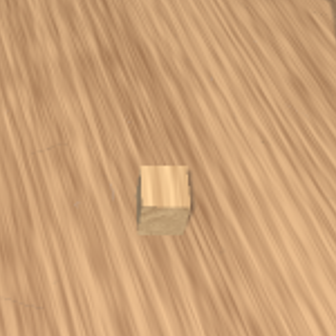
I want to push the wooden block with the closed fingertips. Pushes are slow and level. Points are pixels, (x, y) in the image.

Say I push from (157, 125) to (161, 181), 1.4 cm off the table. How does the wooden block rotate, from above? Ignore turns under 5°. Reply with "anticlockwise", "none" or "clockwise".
none
